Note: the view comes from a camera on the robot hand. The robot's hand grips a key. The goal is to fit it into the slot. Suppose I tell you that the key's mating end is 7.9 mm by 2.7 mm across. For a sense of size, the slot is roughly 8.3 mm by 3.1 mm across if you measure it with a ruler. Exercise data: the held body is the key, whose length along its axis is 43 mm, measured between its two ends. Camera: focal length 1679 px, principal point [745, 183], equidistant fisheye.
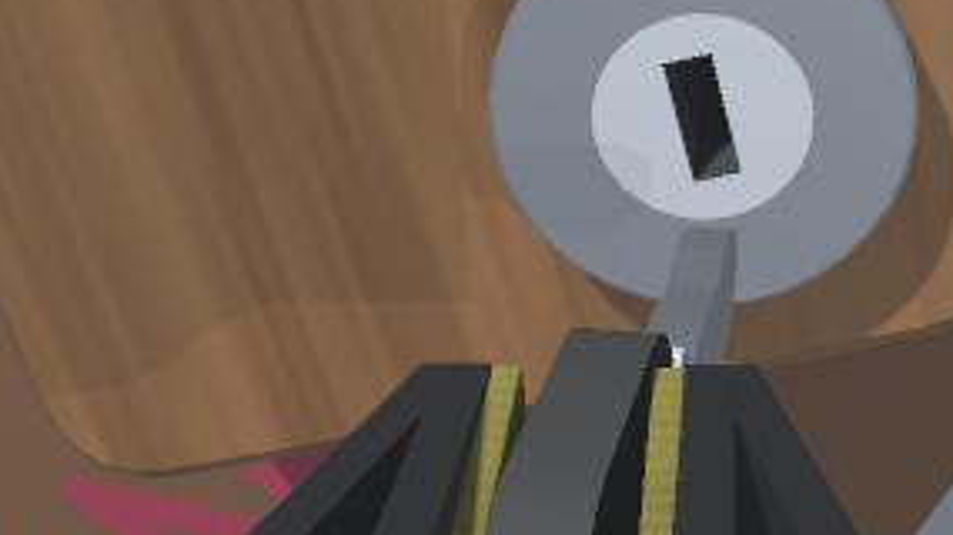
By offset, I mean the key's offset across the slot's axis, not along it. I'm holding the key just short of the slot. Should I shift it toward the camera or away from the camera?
I should shift it toward the camera.

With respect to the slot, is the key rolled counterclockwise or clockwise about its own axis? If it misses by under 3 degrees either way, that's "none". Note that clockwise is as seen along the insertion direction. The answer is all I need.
Clockwise

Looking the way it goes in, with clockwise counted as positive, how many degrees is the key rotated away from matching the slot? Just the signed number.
+13.0

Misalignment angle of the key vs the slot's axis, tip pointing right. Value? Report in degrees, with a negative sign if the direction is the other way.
+7.4
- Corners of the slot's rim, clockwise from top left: [662, 63], [711, 53], [741, 172], [693, 182]
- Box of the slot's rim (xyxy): [662, 53, 741, 182]
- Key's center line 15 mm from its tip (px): [669, 377]
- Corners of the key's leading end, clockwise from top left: [690, 227], [736, 229], [737, 266], [690, 263]
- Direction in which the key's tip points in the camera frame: [0.13, -0.41, 0.90]
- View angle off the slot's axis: 22.4 degrees
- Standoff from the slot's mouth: 9 mm
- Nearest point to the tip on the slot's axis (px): [698, 181]
